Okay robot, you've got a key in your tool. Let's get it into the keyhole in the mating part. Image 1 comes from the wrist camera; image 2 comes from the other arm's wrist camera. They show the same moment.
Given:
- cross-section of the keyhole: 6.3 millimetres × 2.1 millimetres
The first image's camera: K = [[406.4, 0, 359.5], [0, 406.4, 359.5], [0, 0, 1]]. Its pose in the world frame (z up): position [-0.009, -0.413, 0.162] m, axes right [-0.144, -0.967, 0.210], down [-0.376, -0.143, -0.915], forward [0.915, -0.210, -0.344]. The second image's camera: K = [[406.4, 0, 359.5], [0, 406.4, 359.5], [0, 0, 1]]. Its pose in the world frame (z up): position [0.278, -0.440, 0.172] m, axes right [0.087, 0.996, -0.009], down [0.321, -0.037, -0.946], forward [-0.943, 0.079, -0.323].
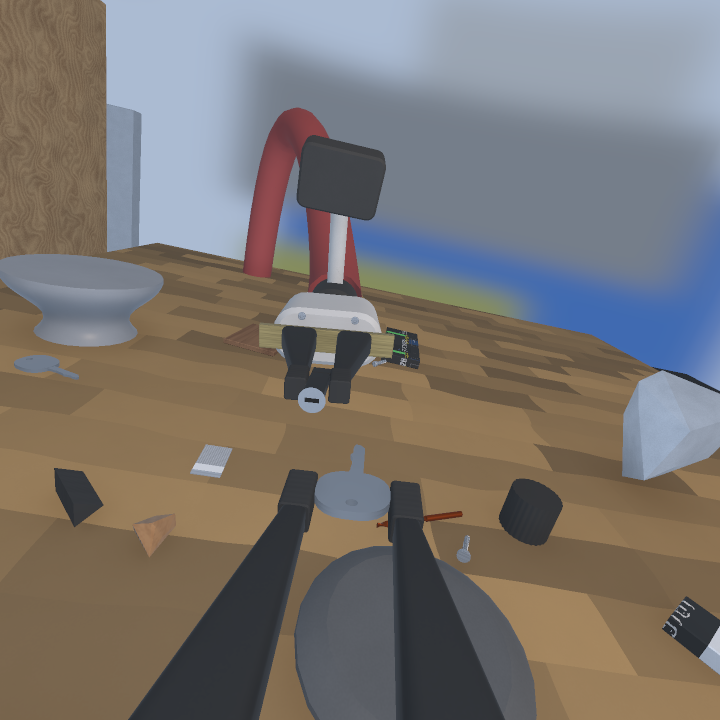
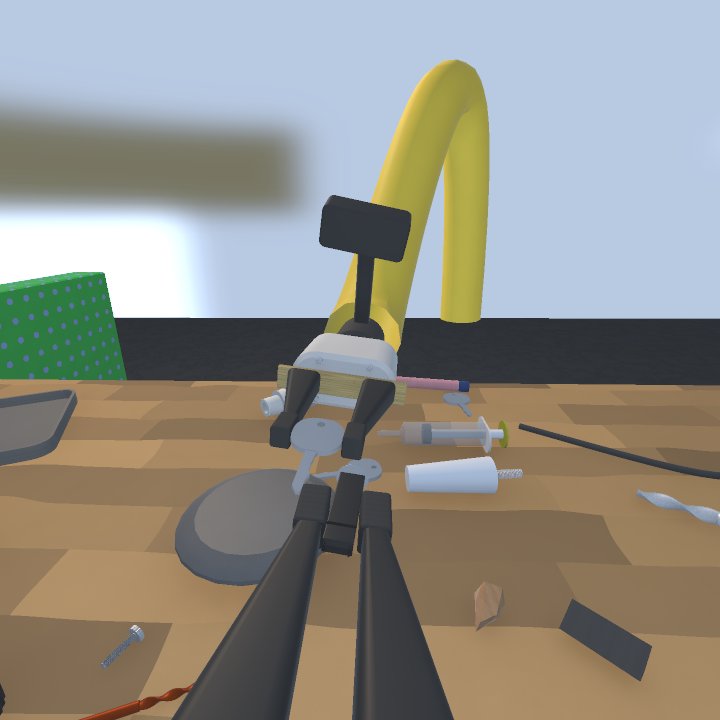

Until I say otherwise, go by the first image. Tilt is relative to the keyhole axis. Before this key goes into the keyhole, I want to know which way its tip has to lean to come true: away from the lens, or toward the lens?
Toward the lens
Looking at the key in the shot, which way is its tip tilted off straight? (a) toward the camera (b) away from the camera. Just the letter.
b
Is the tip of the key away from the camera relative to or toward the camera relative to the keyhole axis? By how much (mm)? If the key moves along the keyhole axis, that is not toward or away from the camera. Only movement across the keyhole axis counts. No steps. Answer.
Away, 13.2 mm
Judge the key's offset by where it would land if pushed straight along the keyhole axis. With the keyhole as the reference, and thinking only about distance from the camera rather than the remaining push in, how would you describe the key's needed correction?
Closer to the camera
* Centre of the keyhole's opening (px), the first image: [311, 400]
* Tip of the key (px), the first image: [358, 446]
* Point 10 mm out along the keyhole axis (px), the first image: [307, 410]
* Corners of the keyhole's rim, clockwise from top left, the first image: [304, 397], [319, 399], [318, 403], [304, 401]
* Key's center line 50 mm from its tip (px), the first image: [350, 514]
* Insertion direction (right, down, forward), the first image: [0.05, -0.33, 0.94]
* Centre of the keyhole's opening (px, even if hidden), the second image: [352, 478]
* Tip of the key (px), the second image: [297, 492]
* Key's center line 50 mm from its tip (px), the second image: [322, 421]
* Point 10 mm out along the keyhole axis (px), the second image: [355, 463]
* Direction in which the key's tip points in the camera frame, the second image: [-0.13, 0.45, -0.89]
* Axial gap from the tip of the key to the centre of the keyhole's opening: 6.8 mm
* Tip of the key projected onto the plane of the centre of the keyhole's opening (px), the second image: [292, 503]
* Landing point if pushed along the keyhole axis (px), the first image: [358, 438]
